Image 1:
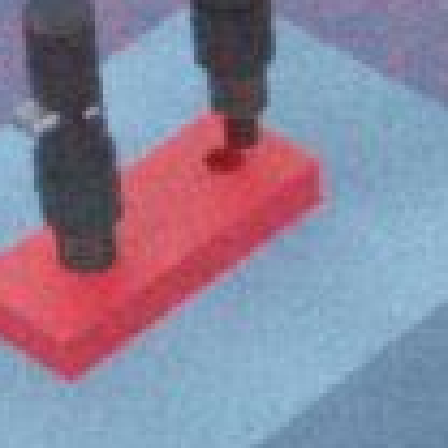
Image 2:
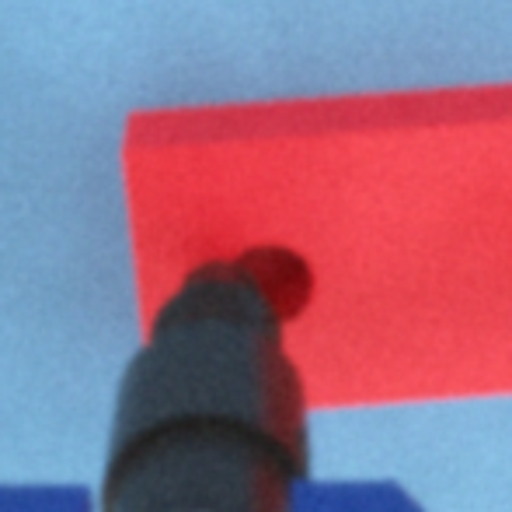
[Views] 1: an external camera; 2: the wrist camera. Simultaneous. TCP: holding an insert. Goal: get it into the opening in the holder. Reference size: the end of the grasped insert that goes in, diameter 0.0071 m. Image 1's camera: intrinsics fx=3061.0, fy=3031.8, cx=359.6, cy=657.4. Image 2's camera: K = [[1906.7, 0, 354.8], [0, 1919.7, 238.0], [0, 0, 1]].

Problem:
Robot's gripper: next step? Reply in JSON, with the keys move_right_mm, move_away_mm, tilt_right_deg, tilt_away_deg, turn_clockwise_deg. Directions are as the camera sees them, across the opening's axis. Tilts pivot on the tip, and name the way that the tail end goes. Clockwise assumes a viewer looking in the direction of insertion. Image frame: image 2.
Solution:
{"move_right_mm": 4.4, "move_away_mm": 0.3, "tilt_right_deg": 1, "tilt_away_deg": -3, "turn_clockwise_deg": 0}
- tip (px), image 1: [242, 138]
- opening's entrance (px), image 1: [224, 159]
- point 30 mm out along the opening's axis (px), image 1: [214, 30]
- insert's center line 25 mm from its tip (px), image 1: [232, 27]
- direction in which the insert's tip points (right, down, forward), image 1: [0.04, 0.68, 0.73]
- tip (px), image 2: [219, 294]
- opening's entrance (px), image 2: [270, 285]
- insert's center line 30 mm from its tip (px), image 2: [206, 482]
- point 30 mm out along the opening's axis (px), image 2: [276, 452]
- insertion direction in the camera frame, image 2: [-0.05, -0.38, 0.92]
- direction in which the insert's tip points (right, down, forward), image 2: [-0.03, -0.42, 0.91]
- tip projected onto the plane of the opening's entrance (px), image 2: [220, 282]
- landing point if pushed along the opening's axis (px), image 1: [243, 149]
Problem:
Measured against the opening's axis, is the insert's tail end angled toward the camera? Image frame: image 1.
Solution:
no
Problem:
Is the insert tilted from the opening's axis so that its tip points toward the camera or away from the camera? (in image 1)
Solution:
toward
